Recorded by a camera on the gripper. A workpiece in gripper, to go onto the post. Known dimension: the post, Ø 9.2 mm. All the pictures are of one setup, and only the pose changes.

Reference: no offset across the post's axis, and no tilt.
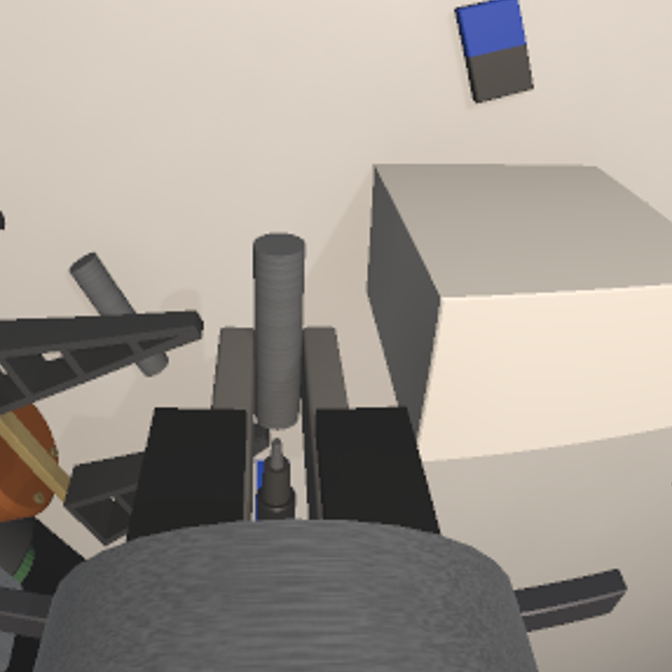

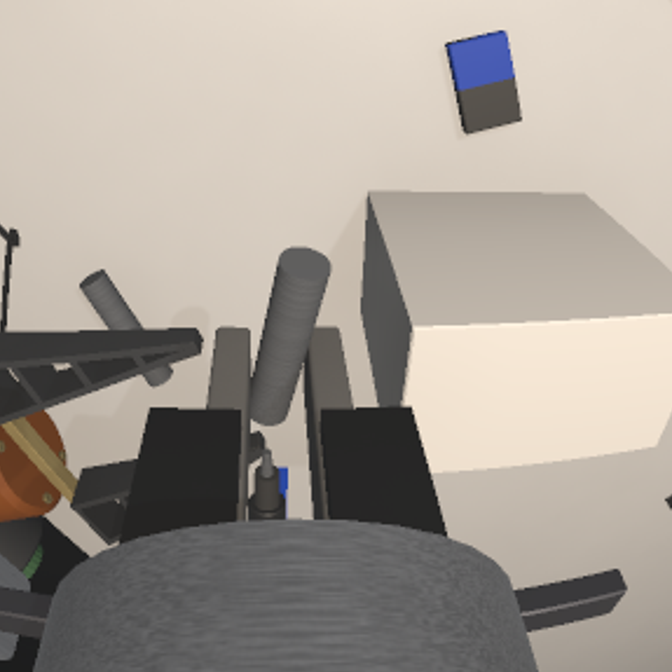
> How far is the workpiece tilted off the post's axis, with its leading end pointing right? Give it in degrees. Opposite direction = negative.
-9
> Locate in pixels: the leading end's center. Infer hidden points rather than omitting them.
x=266, y=409

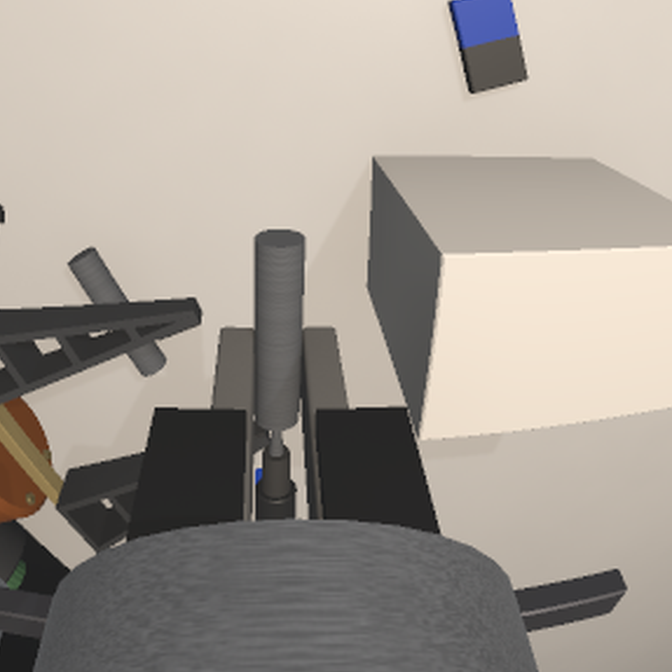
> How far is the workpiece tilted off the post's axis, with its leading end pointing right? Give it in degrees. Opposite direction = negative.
0
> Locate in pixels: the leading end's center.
x=276, y=418

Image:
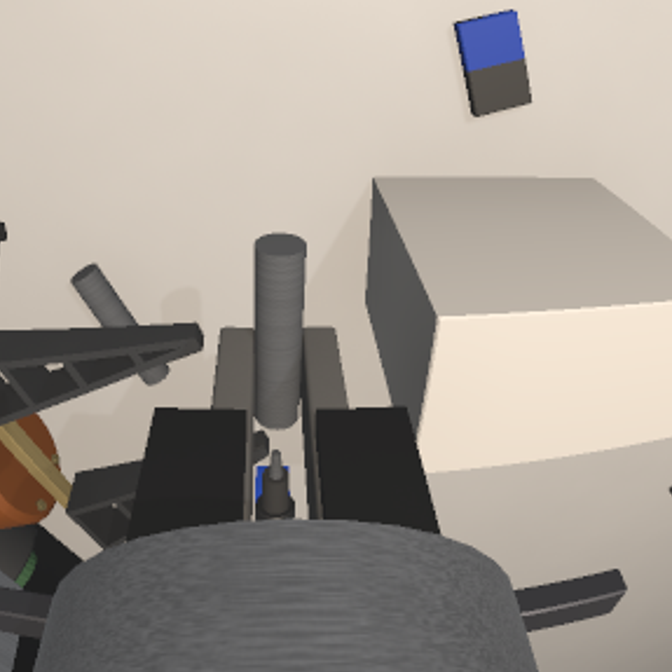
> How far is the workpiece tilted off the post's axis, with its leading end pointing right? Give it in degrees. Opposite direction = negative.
0
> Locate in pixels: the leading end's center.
x=276, y=415

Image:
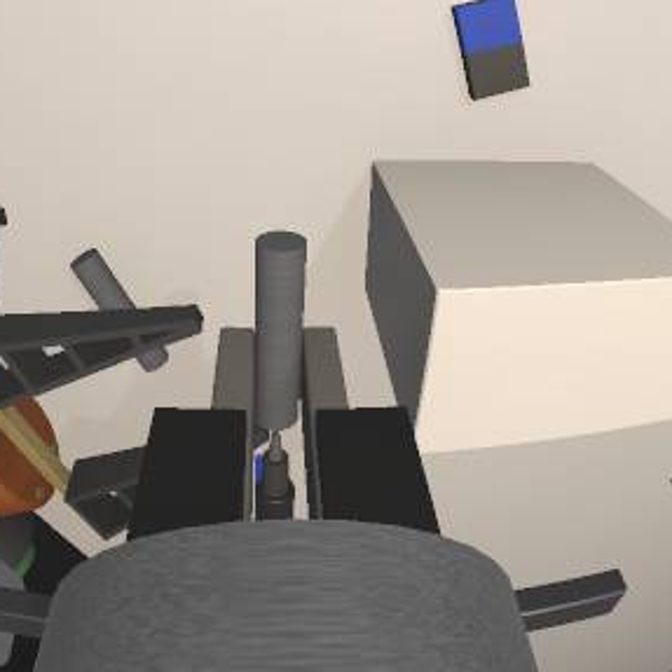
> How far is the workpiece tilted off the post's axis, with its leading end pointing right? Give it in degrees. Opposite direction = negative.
-1
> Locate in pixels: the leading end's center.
x=276, y=417

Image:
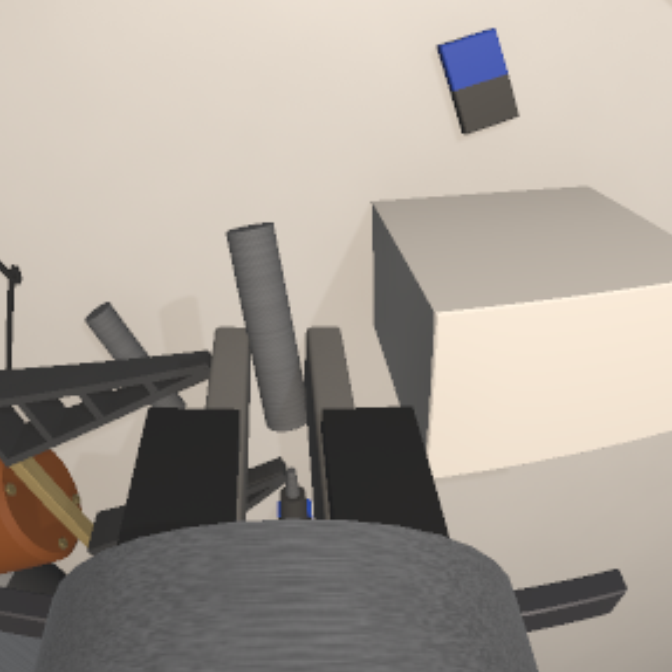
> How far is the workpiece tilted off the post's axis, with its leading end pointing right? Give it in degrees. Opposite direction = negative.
7
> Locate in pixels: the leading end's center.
x=288, y=421

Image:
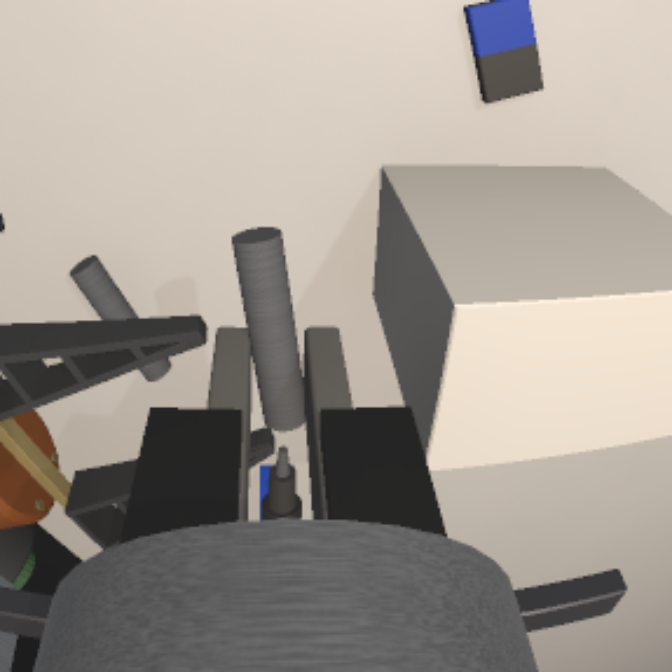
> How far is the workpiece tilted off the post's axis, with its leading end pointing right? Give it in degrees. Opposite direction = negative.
9
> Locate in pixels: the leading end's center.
x=286, y=419

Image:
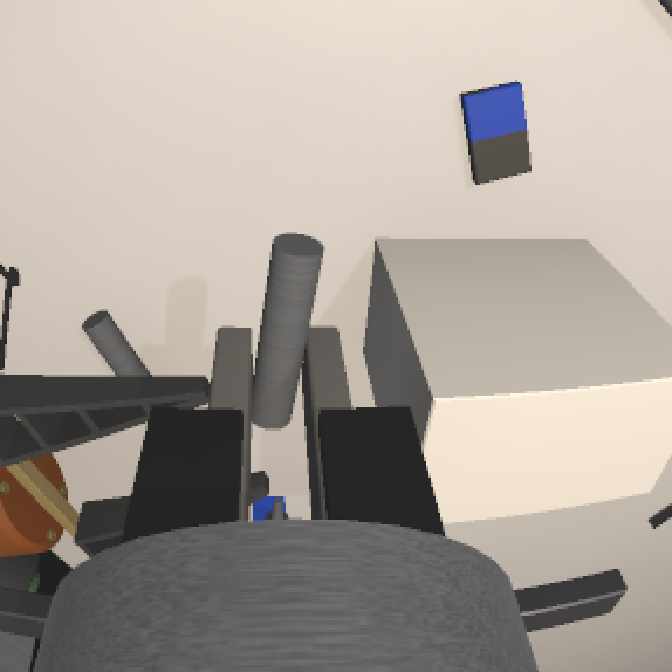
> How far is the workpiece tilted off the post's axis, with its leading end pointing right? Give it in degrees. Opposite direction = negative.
-5
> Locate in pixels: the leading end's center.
x=269, y=415
